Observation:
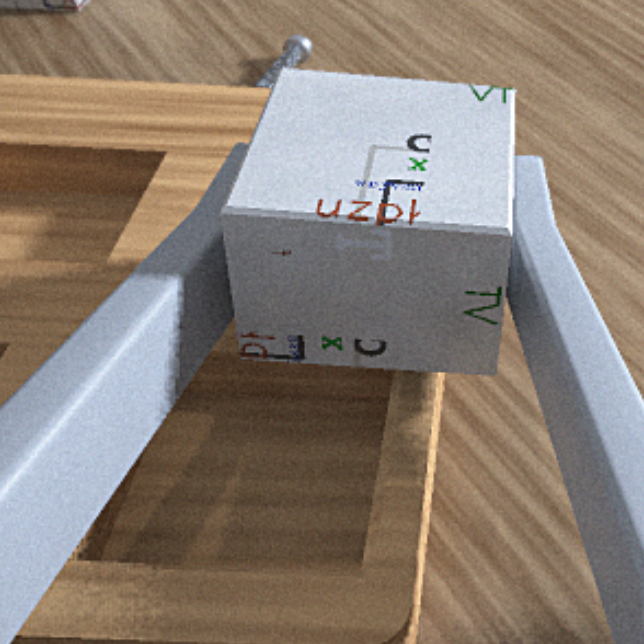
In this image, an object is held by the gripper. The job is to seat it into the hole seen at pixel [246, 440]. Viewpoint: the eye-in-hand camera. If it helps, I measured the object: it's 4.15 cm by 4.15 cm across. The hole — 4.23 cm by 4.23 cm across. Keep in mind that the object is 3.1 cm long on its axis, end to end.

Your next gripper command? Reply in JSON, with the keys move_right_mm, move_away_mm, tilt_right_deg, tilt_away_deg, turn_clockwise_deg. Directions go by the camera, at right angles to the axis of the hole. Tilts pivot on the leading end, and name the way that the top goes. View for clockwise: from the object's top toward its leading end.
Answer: {"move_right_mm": -25.9, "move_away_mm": -25.2, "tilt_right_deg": -2, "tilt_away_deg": 1, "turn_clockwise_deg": 1}
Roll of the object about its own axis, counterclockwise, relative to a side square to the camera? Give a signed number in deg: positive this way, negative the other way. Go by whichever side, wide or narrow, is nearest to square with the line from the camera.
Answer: -7
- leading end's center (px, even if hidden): (384, 286)
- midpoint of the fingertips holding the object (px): (391, 191)
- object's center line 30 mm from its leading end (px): (384, 147)
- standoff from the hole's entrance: 6 mm
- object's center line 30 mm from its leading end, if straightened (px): (376, 146)
